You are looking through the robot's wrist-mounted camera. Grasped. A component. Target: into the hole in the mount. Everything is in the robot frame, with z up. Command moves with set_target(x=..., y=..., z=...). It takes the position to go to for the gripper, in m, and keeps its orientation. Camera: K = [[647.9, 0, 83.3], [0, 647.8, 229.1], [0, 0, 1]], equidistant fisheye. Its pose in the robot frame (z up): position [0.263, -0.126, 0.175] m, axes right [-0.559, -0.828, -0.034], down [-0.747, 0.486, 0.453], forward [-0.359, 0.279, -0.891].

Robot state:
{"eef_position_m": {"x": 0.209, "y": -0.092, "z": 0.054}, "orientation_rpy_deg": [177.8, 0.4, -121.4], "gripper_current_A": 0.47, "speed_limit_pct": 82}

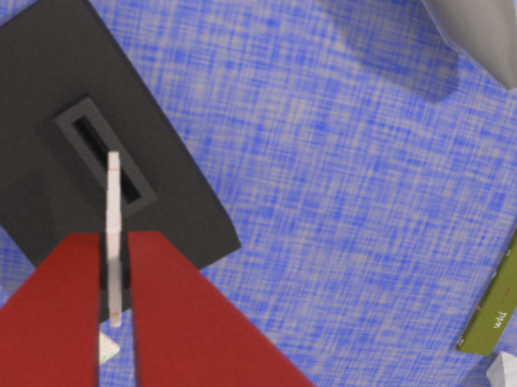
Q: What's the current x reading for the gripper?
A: 0.209
